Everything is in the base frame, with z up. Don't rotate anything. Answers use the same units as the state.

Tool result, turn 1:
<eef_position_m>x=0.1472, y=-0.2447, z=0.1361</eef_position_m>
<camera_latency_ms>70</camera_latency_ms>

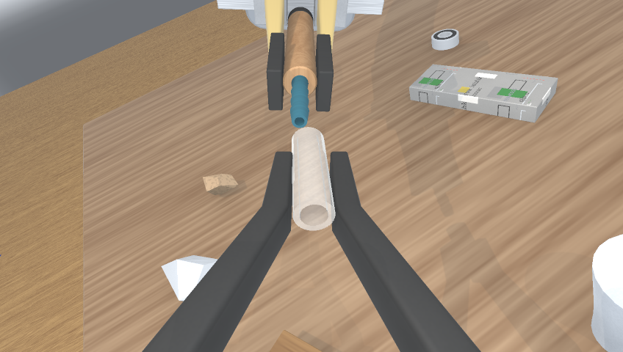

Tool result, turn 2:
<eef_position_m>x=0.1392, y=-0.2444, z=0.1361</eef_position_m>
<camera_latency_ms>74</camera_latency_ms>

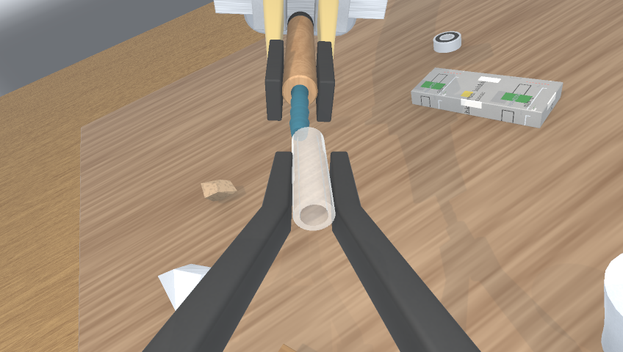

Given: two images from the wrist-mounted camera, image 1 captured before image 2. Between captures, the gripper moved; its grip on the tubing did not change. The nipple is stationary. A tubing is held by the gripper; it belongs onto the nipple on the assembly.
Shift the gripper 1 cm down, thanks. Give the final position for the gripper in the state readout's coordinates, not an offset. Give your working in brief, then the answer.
Now at x=0.1392, y=-0.2444, z=0.1361
Move by x=0.0000, y=0.0000, z=-0.0100
x: 0.1392 + 0.0000 = 0.1392
y: -0.2444 + 0.0000 = -0.2444
z: 0.1361 - 0.0100 = 0.1261
So: x=0.1392, y=-0.2444, z=0.1261
